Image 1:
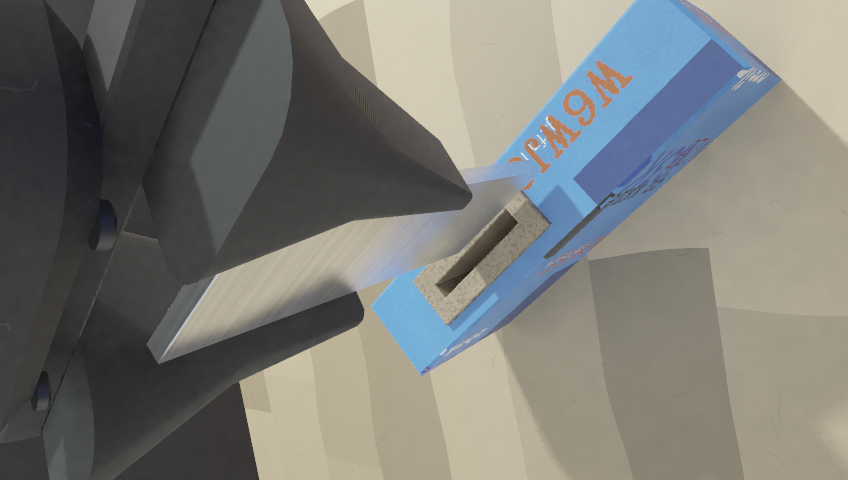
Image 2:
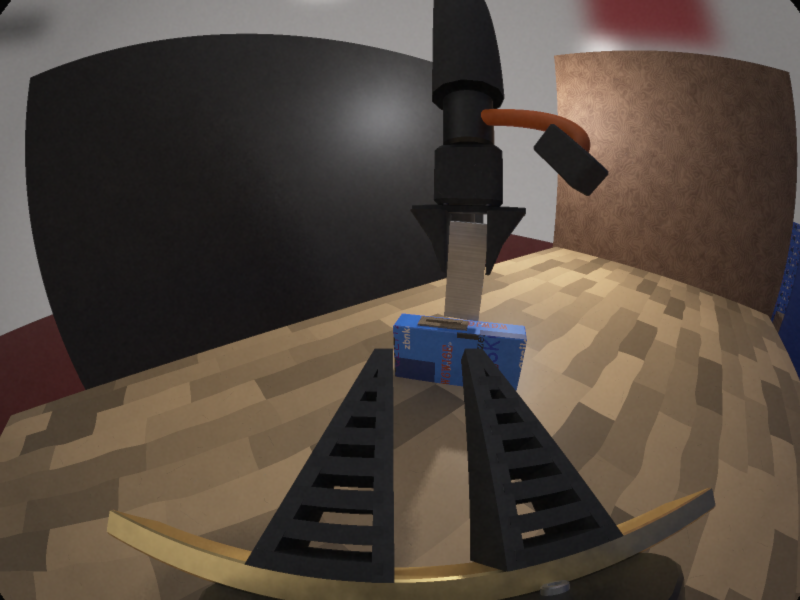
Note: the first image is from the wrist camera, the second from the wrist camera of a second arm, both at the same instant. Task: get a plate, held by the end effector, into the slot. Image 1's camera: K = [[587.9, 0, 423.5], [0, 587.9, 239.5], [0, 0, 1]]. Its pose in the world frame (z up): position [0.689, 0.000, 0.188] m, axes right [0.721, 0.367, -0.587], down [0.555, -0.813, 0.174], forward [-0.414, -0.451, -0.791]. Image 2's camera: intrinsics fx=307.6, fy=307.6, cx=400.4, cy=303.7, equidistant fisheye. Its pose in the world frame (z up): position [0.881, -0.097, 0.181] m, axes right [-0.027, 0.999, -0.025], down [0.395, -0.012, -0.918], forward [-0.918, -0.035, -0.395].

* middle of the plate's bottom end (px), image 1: [492, 208]
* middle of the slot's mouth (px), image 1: [474, 256]
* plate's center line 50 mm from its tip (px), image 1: [364, 243]
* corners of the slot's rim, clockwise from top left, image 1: [506, 209], [517, 223], [445, 297], [435, 285]
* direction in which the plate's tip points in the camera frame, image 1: [0.55, -0.17, 0.82]
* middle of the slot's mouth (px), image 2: [443, 322]
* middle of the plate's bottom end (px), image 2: [461, 318]
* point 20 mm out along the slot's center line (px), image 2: [444, 301]
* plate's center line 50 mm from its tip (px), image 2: [466, 264]
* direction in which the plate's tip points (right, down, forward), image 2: [-0.01, 0.90, 0.43]
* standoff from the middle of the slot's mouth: 3.9 mm
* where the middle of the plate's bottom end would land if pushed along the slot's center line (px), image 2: [461, 321]
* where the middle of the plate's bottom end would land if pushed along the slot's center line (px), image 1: [500, 206]

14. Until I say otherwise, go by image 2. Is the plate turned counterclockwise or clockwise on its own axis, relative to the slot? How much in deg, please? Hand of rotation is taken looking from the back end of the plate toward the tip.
clockwise, 1°

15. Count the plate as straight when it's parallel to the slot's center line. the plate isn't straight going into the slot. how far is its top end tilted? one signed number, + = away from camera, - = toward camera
-2°

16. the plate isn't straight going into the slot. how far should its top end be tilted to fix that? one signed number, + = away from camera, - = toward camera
+2°

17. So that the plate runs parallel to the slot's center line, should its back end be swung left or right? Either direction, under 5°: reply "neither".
neither

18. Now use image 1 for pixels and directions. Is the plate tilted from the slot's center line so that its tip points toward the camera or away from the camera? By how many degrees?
away, 3°
